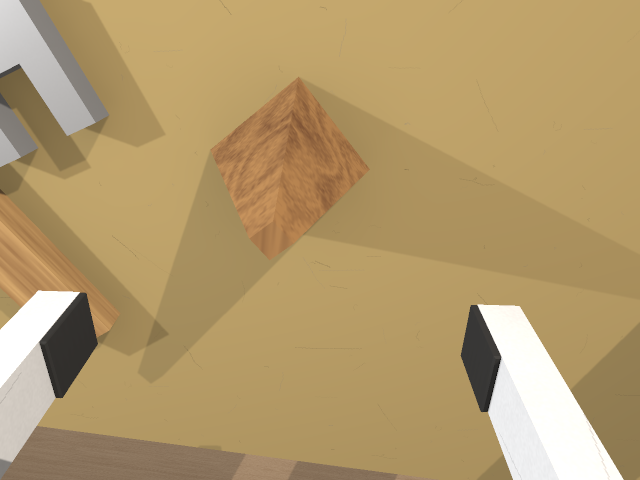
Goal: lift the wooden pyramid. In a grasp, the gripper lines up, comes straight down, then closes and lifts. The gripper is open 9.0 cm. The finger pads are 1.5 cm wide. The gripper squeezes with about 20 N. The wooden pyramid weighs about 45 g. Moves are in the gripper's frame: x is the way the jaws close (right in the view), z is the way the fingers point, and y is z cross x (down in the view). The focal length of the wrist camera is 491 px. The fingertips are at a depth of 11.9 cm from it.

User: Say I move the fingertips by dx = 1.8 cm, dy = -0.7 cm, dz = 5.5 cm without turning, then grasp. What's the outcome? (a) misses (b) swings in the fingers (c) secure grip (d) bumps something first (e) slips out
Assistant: c

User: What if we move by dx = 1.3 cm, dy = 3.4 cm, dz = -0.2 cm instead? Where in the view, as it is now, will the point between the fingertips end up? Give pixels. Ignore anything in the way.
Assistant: [327, 431]

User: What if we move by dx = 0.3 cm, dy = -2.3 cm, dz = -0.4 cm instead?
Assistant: [291, 249]

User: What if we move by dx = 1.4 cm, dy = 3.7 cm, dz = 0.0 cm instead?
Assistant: [329, 435]
